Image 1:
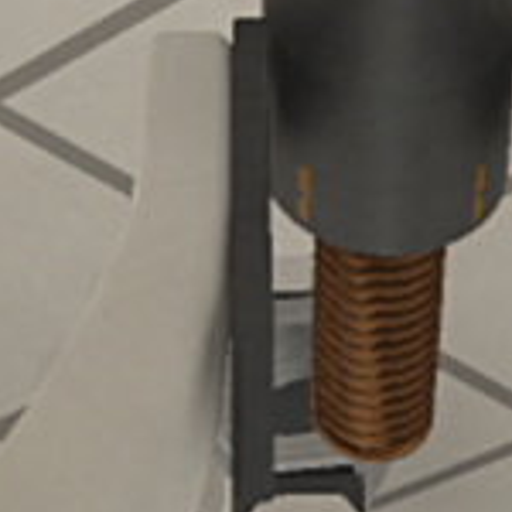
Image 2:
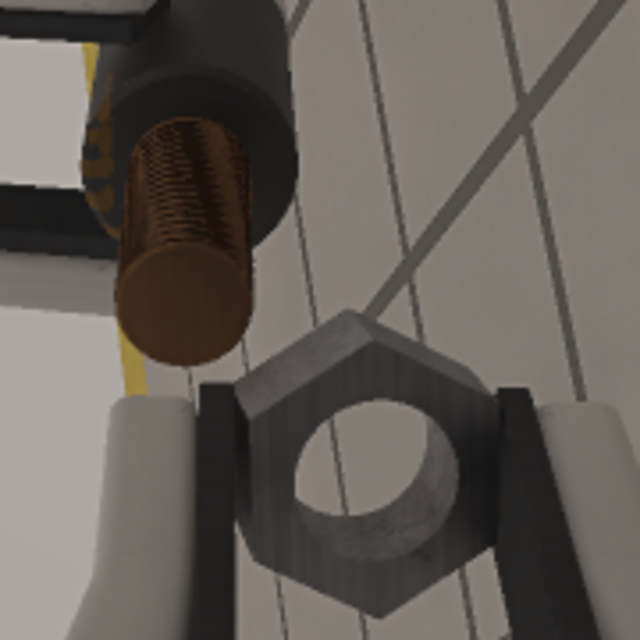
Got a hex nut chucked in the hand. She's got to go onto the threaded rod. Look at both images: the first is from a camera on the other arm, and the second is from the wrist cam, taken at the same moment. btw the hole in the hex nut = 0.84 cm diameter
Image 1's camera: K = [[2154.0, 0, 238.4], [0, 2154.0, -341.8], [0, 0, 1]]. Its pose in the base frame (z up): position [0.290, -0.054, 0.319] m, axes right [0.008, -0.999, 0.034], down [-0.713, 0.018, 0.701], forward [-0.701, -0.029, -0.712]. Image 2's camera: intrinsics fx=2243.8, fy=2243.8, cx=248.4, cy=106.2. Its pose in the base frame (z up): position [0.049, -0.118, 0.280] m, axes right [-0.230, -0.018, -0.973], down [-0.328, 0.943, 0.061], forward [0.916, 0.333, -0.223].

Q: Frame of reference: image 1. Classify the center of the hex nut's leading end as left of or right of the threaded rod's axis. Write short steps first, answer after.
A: Leading end at (293, 379), threaded rod at (371, 413)
Gap along the axis ≈ 7.5 mm
Pushed straight on, it lands at (295, 303)
Its miss has a component of 80.4 px left
Scale that way ≈ 15.53 px/mm
Offset = 80.4 / 15.53 = 5.2 mm
So: left

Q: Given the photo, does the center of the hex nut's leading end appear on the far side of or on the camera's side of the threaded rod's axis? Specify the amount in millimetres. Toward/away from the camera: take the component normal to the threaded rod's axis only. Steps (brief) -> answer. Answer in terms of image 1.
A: Image 1: leading end at (293, 379), threaded rod at (371, 413)
Image 2: leading end at (350, 440), threaded rod at (184, 306)
Let g be the gap along the axis, d the offset away from image 1's camera, and s the offset to the right in image 1
s ≈ -5.2 mm
In image 1 it looks -1.9 mm out along the axis: 0.63 g - 0.78 d - 0.02 s = -1.9
In image 2 it looks 9.1 mm across the axis (right is positive): 0.99 d - 0.13 s = 9.1
Solving: g = 7.4 mm, d = 8.5 mm
So: far side, 8.5 mm

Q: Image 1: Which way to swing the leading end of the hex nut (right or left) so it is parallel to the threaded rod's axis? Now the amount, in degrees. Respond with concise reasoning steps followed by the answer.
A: Leading end at (293, 379)
10 mm back along its center line: (316, 454)
If it were straight, that would be at (291, 474)
The difference has a component of 23.8 px right
At about 14.14 px/mm, that's 23.8 / 14.14 = 1.7 mm
Its back end leans asin(1.7 / 10) = 10° that way, so its leading end points left
So: right, 10°

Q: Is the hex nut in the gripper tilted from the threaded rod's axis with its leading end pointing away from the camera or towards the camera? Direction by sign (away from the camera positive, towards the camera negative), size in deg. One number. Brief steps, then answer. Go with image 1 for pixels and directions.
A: Leading end at (293, 379)
10 mm back along its center line: (316, 454)
If it were straight, that would be at (291, 474)
The difference has a component of 18.6 px away from the camera
At about 11.93 px/mm, that's 18.6 / 11.93 = 1.6 mm
Its back end leans asin(1.6 / 10) = 9° that way, so its leading end points towards the camera
So: -9
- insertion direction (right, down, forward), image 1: [0.00, -0.85, -0.53]
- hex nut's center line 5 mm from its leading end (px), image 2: (369, 470)
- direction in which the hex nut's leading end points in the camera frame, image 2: [-0.15, -0.15, 0.98]
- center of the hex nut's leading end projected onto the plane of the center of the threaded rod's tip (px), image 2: (343, 378)
